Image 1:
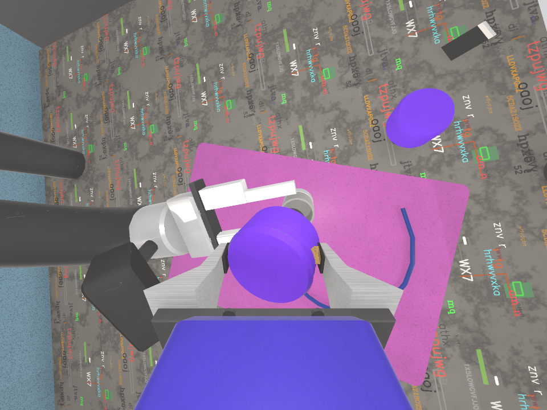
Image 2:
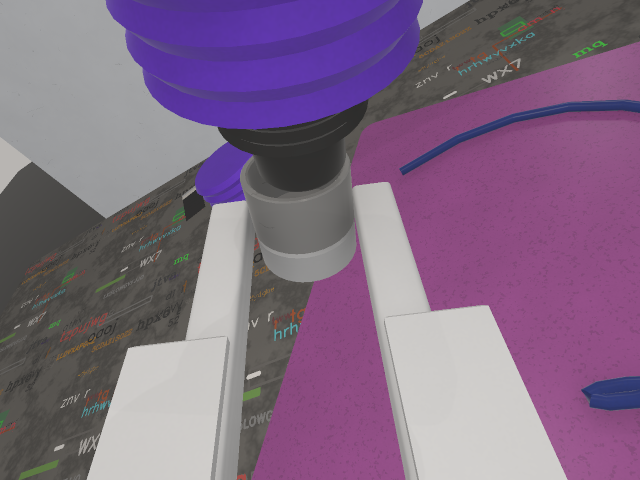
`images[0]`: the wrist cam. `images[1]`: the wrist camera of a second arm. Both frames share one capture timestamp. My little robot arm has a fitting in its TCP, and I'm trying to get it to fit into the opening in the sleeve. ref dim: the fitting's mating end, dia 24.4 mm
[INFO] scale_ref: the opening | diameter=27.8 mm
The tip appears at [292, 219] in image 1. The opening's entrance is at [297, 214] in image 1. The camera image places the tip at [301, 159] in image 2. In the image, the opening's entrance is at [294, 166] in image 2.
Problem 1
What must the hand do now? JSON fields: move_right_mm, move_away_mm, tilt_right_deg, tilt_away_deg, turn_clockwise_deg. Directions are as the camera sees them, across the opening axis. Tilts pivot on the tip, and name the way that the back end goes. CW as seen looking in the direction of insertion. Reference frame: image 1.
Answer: {"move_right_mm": 3.3, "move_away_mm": -3.7, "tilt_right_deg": 10, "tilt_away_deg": -3, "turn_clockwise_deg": 0}
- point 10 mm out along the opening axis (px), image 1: [296, 218]
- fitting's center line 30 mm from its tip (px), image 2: [282, 58]
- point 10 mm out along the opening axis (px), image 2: [288, 136]
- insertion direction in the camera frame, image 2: [0.12, 0.72, 0.68]
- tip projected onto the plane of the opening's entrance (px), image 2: [303, 174]
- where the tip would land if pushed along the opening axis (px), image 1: [293, 217]
